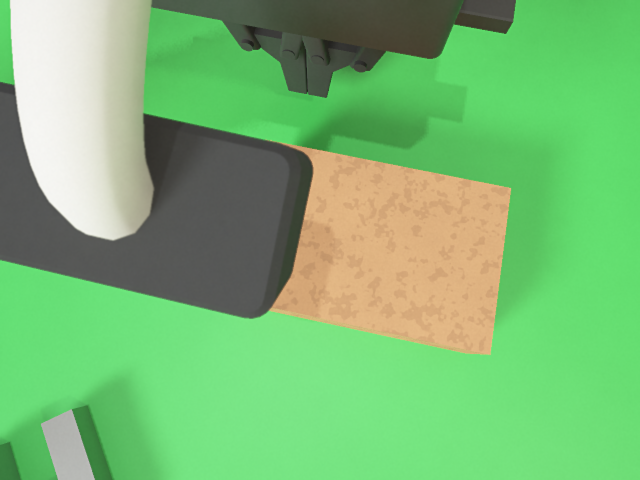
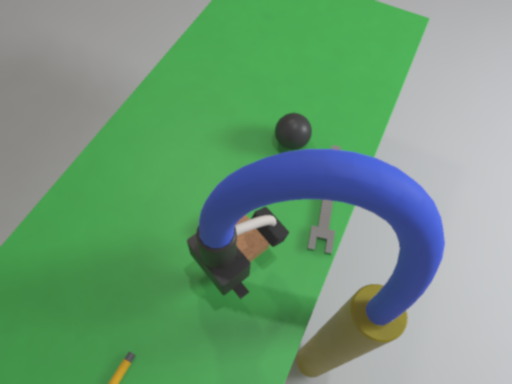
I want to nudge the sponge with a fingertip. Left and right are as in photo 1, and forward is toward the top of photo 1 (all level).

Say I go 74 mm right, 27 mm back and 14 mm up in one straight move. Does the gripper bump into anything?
No
